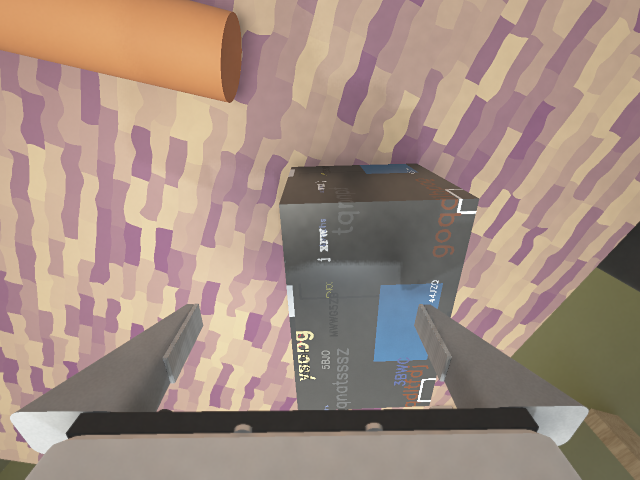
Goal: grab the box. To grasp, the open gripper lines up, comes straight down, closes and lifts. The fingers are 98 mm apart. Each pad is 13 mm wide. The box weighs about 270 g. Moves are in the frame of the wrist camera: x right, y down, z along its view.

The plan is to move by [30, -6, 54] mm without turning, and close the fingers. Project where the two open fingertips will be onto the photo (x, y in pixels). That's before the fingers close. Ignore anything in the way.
[283, 283] and [432, 283]

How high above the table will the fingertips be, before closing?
50 mm

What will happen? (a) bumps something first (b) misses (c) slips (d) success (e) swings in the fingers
d
